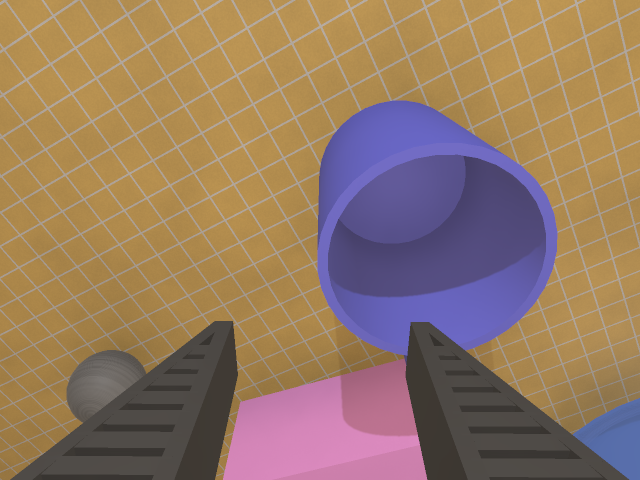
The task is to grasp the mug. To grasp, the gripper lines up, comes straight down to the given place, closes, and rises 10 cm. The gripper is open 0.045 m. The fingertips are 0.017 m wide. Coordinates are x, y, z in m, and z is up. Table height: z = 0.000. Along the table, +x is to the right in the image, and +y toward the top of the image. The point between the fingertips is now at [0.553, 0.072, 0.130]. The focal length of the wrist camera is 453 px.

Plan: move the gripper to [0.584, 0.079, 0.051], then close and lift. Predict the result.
A finger hits the mug on the way in.

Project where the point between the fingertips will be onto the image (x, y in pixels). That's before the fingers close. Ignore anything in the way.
[397, 214]

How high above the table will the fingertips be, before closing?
0.051 m
